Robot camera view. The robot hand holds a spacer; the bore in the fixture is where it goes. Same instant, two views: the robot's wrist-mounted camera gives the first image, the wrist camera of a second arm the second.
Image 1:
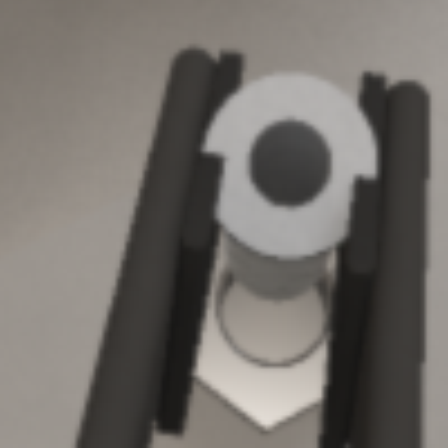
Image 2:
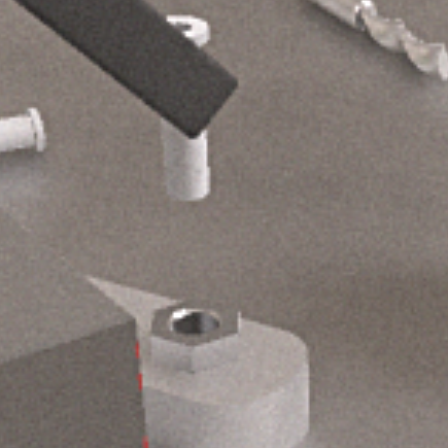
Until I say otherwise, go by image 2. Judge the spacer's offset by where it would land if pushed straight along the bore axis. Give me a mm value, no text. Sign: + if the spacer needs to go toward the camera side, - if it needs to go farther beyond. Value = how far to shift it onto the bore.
1

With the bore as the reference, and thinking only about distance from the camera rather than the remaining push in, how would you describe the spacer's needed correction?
Closer to the camera

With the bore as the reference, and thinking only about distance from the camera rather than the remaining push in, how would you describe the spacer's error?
Further from the camera than the target
